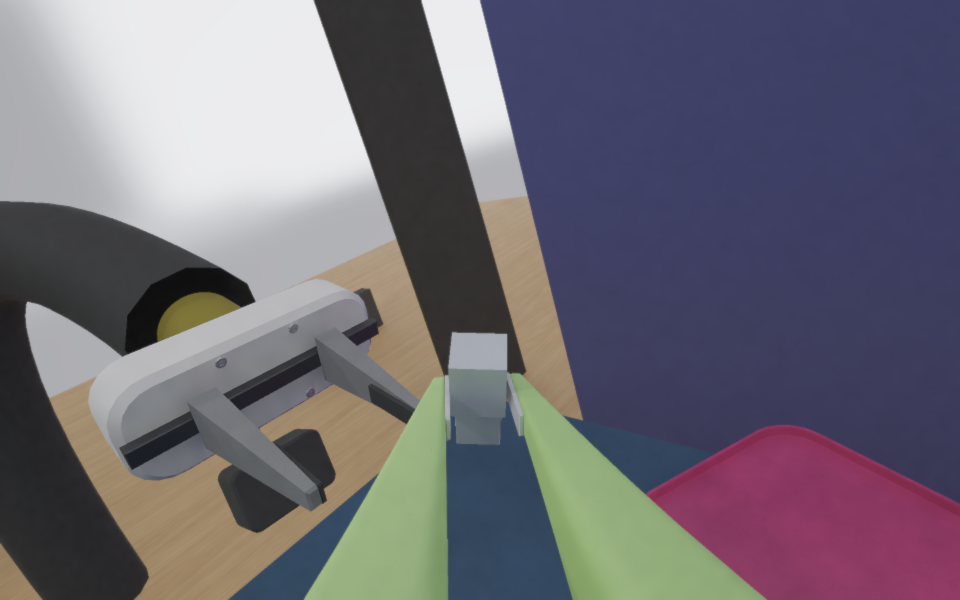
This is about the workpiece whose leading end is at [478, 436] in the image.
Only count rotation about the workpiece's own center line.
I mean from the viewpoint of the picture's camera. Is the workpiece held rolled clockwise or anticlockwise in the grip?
clockwise
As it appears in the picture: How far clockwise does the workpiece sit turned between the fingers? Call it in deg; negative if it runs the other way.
6
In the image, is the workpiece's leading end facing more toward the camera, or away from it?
away
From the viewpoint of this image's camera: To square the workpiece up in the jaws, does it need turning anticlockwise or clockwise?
anticlockwise
